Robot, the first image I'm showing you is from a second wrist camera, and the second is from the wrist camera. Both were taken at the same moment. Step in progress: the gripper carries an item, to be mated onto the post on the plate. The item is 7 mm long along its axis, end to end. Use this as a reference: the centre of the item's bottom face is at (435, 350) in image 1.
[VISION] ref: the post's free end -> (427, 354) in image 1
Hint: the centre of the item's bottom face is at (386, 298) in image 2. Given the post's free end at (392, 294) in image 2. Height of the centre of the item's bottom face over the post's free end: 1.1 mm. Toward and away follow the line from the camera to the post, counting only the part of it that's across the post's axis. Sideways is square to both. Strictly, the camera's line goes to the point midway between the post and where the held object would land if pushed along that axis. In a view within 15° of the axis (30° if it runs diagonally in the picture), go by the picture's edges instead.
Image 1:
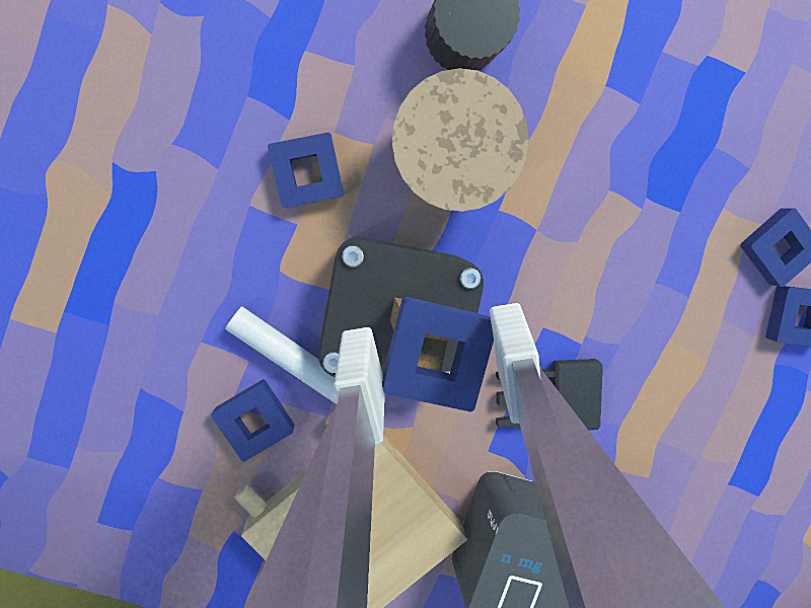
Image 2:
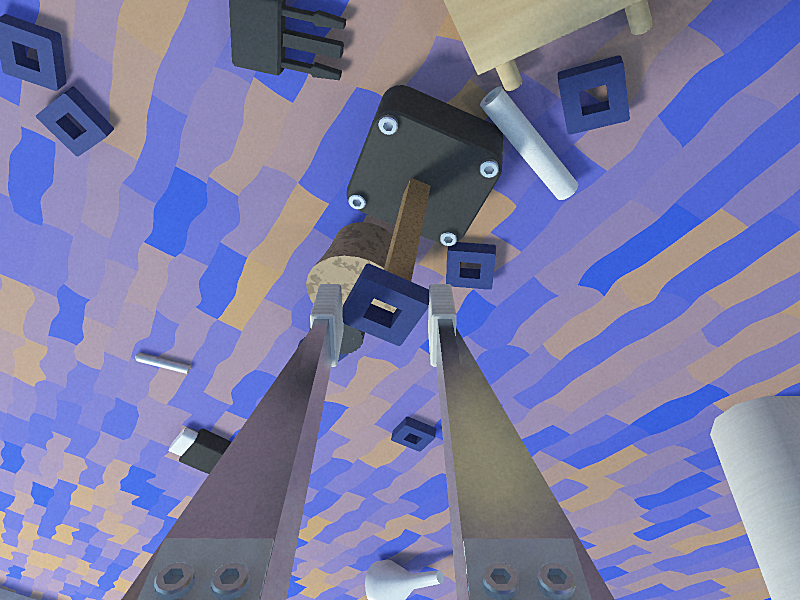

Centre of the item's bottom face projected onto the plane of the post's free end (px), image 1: (435, 349)
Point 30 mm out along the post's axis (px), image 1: (449, 394)
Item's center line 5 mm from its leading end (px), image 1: (439, 355)
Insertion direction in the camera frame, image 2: [0.15, -0.69, 0.71]
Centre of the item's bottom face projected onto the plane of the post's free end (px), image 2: (386, 295)
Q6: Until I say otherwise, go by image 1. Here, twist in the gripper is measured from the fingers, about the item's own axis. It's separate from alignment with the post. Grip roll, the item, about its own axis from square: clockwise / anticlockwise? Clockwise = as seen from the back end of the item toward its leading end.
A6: Clockwise
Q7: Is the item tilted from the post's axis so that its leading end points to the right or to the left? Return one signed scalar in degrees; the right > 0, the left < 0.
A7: 0
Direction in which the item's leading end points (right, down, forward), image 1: [-0.10, -0.17, 0.98]
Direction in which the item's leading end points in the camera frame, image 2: [0.15, -0.69, 0.71]
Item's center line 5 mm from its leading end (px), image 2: (383, 309)
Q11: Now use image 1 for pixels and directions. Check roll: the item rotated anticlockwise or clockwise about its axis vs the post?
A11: Clockwise
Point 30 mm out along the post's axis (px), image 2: (375, 369)
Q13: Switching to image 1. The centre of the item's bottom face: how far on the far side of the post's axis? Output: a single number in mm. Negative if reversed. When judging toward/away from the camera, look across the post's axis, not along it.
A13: 0
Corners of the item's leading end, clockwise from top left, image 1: (402, 295), (491, 316), (467, 402), (380, 384)
